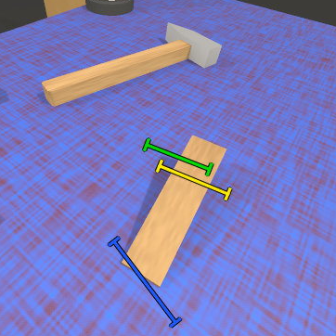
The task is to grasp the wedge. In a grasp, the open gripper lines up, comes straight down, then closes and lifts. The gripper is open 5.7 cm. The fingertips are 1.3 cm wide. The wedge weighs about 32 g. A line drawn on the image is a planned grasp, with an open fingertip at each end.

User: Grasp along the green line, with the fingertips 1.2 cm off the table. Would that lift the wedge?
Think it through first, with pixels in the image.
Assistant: Open fingertips: (146, 144) and (209, 169)
Way in: a finger hits the wedge at (226, 149).
Answer: No
